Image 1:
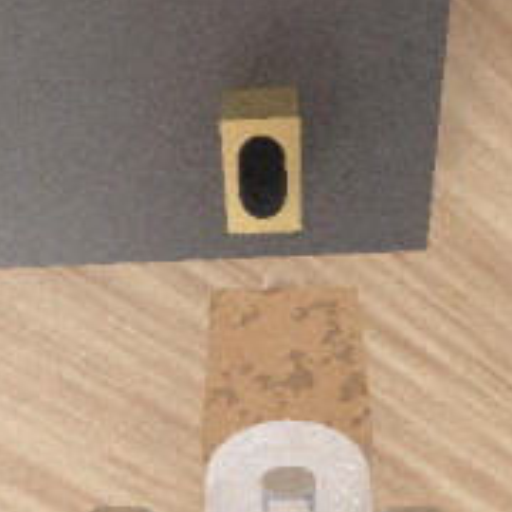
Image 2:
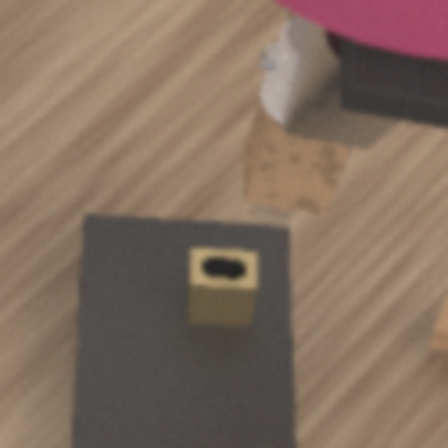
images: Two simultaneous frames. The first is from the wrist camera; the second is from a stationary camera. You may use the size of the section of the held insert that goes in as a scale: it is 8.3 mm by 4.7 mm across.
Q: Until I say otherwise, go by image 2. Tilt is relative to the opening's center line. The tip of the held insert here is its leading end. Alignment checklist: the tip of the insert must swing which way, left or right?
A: right

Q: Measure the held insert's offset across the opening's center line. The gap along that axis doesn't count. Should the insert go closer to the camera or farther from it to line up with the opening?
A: Closer

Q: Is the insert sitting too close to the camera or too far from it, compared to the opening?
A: Too far

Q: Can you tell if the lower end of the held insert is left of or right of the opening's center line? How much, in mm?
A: right, 7.6 mm

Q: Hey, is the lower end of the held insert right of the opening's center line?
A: yes

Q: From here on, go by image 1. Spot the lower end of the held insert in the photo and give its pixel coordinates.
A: [283, 294]

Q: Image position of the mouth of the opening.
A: [262, 178]

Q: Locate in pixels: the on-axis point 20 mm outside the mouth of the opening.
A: [261, 248]

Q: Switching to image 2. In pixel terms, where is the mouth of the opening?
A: [224, 268]

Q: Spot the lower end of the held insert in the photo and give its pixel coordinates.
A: [271, 216]

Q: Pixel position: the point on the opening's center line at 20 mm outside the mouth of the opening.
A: [232, 201]

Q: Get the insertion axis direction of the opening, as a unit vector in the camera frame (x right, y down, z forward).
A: [-0.05, 0.74, 0.67]

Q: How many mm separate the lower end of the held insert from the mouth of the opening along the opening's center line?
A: 13.6 mm

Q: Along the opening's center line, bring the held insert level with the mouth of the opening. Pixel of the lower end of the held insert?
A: [264, 261]

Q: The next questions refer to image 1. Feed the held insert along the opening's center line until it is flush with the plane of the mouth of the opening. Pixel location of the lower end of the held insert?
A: [282, 244]
